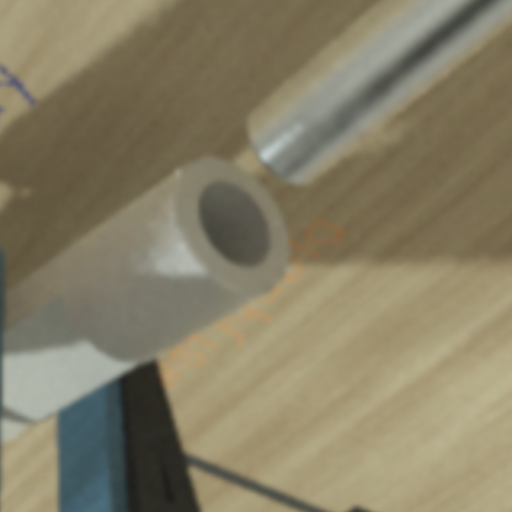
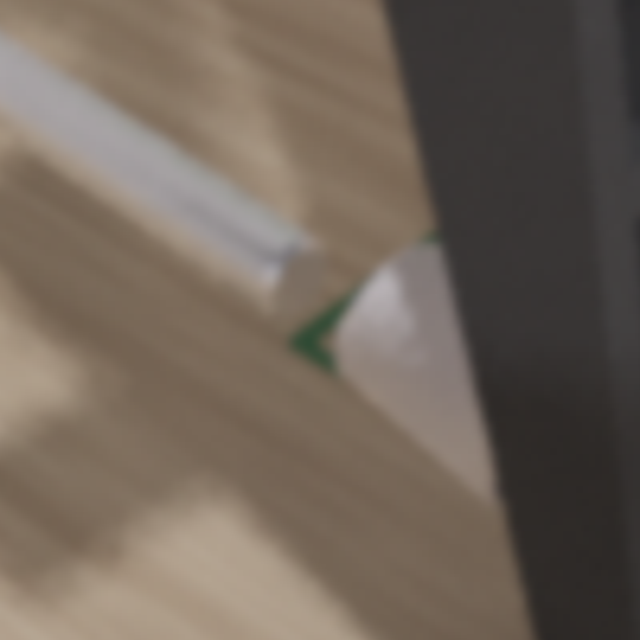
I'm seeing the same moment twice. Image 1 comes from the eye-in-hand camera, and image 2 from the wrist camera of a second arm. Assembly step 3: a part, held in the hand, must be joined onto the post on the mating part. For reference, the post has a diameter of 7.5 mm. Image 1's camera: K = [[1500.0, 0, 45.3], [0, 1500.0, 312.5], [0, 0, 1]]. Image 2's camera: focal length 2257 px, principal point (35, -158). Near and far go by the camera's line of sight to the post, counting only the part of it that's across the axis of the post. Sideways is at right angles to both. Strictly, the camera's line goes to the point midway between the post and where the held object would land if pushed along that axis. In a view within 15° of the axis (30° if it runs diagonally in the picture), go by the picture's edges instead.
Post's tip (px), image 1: (276, 150)
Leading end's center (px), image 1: (234, 223)
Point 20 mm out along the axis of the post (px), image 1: (124, 276)
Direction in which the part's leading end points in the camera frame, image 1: [0.57, -0.37, -0.73]
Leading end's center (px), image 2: (391, 307)
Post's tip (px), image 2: (299, 282)
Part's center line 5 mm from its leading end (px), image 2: (438, 347)
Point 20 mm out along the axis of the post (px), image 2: (490, 412)
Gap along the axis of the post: 7.8 mm
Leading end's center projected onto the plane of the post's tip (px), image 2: (320, 260)
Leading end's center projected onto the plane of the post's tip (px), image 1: (298, 172)
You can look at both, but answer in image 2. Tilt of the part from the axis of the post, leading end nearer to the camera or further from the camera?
Nearer
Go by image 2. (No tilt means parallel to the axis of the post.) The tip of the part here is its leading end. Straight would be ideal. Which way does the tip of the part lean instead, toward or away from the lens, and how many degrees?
Toward the lens, 6°
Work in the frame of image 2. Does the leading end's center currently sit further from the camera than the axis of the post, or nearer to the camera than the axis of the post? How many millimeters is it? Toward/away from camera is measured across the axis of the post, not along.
Further, 0.8 mm
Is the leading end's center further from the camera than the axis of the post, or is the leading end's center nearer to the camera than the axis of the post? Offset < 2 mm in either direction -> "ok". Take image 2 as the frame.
ok
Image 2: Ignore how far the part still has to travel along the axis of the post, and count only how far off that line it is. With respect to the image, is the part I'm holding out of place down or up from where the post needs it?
up
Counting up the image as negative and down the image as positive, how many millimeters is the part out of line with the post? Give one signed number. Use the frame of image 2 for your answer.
-2.4 mm
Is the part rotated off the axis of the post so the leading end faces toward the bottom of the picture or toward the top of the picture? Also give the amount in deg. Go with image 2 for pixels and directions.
Up, 6°
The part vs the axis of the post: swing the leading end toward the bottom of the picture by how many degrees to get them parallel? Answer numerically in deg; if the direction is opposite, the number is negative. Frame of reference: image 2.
6
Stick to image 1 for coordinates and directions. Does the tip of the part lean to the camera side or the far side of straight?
It leans to the camera side, by 7°.
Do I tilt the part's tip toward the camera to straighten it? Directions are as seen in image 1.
No.
